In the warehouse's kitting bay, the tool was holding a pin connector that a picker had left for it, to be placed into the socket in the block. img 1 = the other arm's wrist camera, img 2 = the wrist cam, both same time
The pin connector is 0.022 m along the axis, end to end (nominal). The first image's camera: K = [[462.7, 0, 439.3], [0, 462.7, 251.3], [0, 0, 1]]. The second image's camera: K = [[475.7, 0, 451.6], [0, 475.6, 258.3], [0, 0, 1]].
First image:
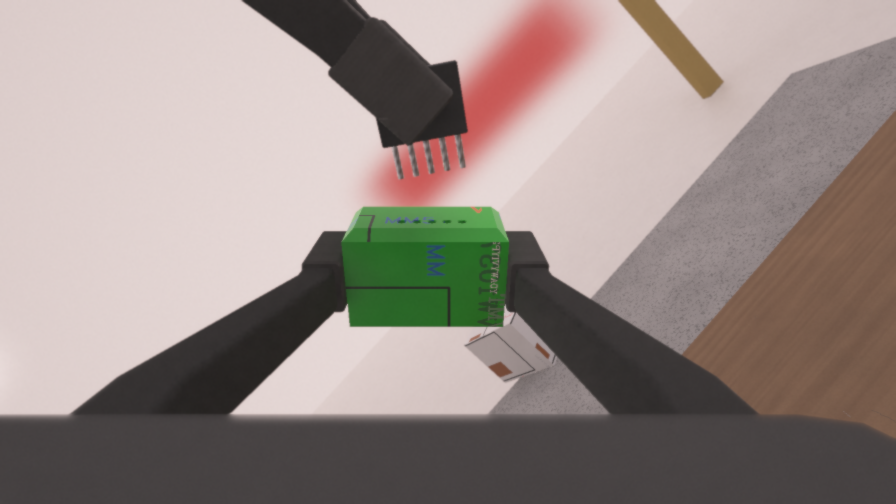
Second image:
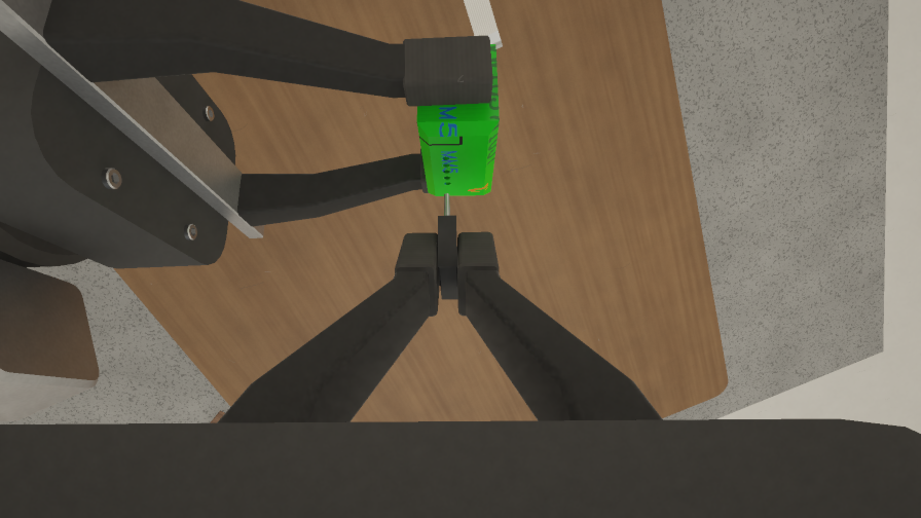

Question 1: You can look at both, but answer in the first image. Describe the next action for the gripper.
Tilt the pin connector's back end 10 deg right, pivoting on its leading end. Then guide it straight in.

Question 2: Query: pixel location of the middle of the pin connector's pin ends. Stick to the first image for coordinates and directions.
[432, 173]

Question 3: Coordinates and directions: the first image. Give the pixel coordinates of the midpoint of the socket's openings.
[432, 221]

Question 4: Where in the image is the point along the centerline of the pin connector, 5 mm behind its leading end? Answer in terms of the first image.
[427, 150]

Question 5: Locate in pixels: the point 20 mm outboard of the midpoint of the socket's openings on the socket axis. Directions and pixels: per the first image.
[431, 134]

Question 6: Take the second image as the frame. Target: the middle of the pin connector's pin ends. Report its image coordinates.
[447, 210]

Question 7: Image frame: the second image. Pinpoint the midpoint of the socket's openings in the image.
[446, 172]

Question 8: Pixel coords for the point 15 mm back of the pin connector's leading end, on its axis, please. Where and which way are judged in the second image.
[448, 259]

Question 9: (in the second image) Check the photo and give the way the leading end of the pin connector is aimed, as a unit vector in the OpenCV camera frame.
[-0.02, -0.88, 0.48]

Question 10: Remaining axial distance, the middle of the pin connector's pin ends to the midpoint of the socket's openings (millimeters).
11.5 mm

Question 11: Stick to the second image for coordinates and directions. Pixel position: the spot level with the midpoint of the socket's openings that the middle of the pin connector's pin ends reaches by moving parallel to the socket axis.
[447, 172]

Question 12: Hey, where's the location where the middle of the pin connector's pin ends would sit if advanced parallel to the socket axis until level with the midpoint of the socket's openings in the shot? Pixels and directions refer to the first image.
[432, 221]

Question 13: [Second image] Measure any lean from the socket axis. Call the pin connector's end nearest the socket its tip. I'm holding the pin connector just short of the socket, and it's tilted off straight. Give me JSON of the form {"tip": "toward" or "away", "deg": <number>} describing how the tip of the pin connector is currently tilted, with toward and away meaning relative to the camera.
{"tip": "away", "deg": 10}

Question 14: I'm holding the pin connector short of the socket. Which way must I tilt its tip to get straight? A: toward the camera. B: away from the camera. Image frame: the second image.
A
